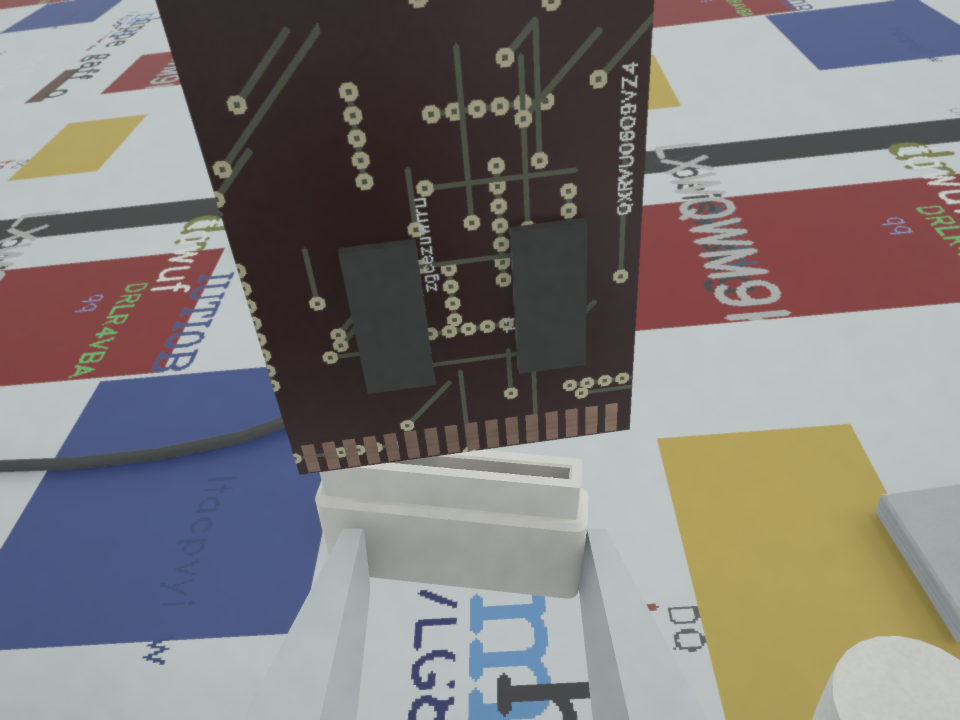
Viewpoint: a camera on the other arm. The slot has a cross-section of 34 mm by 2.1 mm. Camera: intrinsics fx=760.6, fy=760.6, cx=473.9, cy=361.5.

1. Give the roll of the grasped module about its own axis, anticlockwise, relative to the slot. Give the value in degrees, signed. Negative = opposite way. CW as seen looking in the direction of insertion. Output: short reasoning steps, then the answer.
Across its leading end, its midline runs from (300, 470) to (627, 425)
Matched to the slot, that would run from (308, 442) to (634, 454)
So it's rolled about 14° anticlockwise
Answer: 14

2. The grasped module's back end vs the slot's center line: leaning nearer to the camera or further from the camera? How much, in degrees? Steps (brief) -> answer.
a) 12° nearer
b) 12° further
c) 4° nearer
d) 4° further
Leading end at (465, 448)
30 mm back along its center line: (432, 167)
If it were straight, that would be at (456, 177)
The difference has a component of 12.3 px further from the camera
At about 5.95 px/mm, that's 12.3 / 5.95 = 2.1 mm
Its back end leans asin(2.1 / 30) = 4° that way, so its leading end points nearer to the camera
Answer: d

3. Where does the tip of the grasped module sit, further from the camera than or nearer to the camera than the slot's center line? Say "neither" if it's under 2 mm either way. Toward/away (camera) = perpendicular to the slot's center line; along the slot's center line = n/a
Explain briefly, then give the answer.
Leading end at (465, 448), slot at (449, 461)
Gap along the axis ≈ 24.1 mm
Pushed straight in, it lands at (470, 583)
Its miss has a component of 122.5 px nearer to the camera
Scale that way ≈ 6.08 px/mm
Offset = 122.5 / 6.08 = 20.1 mm
Answer: Nearer
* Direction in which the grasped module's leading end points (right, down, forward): [0.08, 0.80, 0.60]
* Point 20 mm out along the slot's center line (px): (443, 353)
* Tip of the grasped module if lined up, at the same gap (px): (442, 327)
